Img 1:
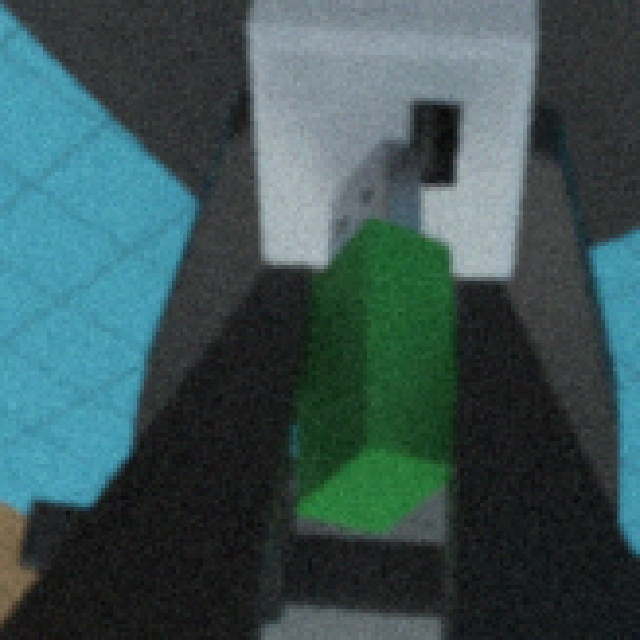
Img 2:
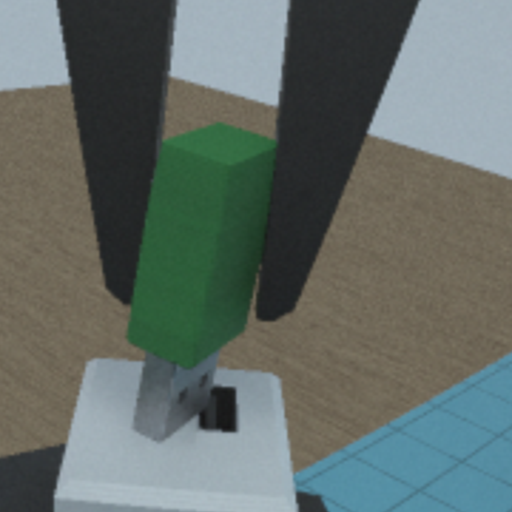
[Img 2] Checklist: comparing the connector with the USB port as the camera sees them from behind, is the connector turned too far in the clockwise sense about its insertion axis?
Yes
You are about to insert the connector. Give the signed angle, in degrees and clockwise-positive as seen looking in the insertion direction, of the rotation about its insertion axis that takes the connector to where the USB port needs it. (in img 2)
-29°
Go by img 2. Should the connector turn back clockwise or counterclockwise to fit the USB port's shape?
counterclockwise
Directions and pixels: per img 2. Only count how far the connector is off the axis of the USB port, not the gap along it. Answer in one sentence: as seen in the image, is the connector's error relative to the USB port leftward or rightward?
Its error is leftward.
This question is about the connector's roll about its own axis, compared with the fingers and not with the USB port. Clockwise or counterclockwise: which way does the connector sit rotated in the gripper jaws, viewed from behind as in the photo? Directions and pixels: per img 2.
Clockwise
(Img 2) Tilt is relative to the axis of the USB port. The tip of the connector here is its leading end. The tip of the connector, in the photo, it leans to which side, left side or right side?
left
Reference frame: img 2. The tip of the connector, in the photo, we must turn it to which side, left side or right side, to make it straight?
right
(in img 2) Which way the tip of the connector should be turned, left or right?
It should be turned to the right.
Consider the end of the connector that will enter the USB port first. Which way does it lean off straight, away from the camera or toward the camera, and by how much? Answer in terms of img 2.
Away from the camera, 3°
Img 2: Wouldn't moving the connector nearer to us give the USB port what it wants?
No
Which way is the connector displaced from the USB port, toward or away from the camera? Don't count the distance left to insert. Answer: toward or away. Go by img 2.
toward
